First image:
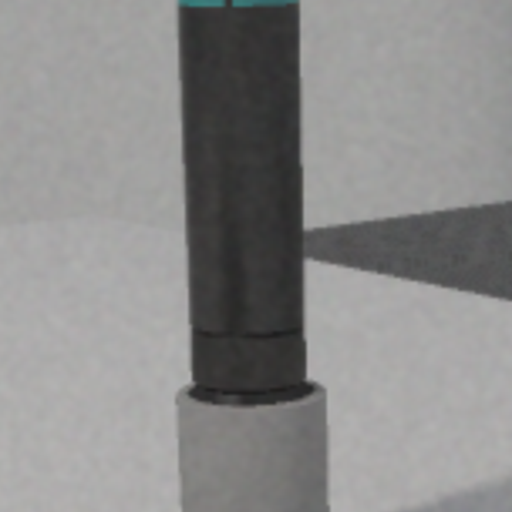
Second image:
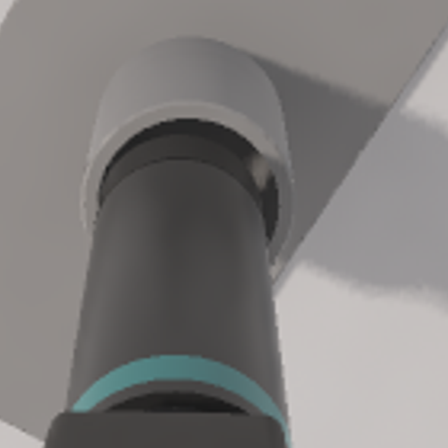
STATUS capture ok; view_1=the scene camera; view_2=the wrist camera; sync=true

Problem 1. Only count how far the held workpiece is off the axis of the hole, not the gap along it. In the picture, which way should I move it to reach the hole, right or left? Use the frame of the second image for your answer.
right
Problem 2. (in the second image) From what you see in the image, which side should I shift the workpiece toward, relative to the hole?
The right
